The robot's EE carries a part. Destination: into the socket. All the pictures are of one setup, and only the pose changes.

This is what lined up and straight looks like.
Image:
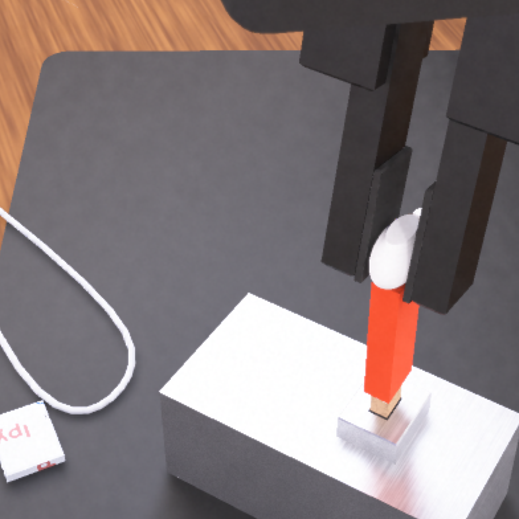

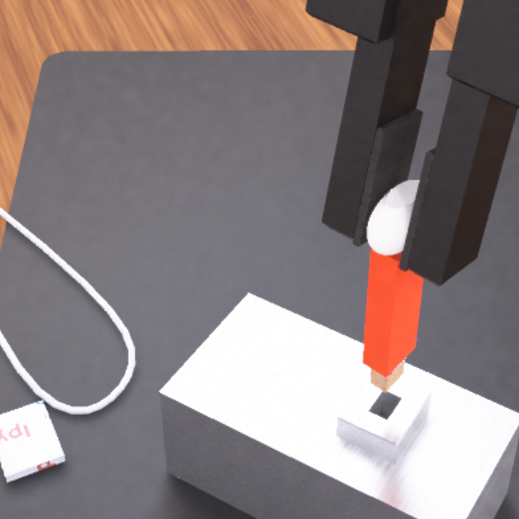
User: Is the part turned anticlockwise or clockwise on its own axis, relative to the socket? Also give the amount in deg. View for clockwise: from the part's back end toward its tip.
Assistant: clockwise, 7°
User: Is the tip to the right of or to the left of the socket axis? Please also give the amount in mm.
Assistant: 0 mm

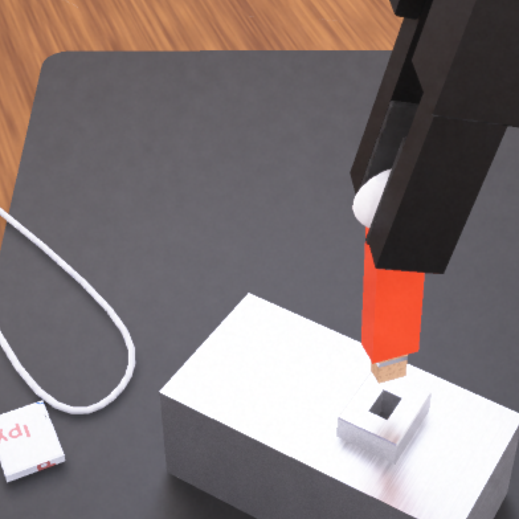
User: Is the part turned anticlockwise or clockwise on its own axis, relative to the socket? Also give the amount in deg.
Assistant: clockwise, 39°
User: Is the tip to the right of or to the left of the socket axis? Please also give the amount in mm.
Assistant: 0 mm
